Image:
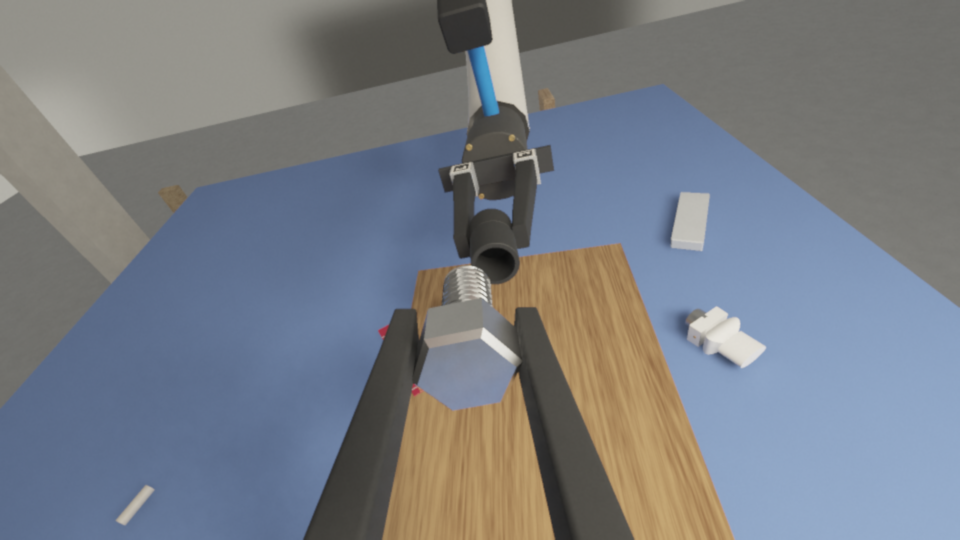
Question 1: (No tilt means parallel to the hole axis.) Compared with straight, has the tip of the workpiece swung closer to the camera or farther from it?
farther

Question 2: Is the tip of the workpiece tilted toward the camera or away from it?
away

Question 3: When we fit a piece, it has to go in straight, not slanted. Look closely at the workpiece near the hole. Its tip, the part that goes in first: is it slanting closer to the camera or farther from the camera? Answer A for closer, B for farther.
B

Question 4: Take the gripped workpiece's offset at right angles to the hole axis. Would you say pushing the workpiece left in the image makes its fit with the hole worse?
Yes

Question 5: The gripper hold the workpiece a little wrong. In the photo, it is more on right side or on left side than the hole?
Left side

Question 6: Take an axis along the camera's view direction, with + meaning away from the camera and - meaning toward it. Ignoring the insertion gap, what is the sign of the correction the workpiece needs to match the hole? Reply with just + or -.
+

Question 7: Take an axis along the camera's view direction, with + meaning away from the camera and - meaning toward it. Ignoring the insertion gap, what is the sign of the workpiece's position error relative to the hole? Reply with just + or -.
-

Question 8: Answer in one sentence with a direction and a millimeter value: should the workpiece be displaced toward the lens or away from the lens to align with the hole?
It should be displaced 21 mm away from the lens.
